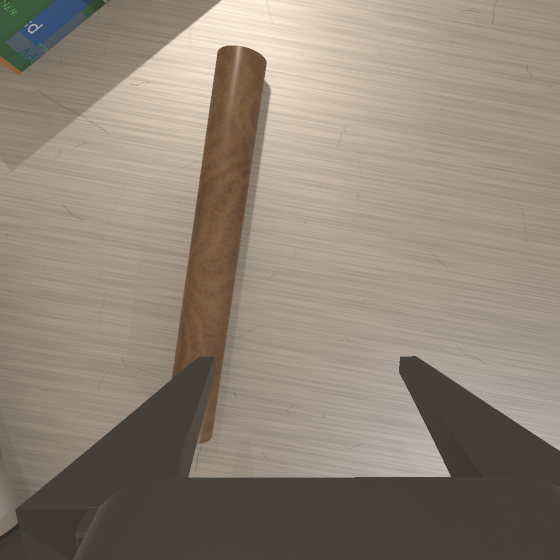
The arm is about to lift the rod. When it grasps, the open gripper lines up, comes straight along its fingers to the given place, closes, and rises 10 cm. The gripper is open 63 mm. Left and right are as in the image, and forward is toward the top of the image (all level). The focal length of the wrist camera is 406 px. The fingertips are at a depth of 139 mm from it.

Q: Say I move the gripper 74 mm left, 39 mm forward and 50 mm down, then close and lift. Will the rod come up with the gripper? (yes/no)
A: no

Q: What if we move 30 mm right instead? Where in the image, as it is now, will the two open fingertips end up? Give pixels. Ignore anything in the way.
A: [303, 363] and [487, 363]

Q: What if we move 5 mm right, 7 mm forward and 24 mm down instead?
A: [238, 330] and [395, 330]

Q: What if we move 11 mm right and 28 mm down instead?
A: [251, 346] and [405, 346]

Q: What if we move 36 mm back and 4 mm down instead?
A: [217, 459] and [394, 459]

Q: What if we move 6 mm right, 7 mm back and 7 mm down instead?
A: [235, 379] and [410, 379]
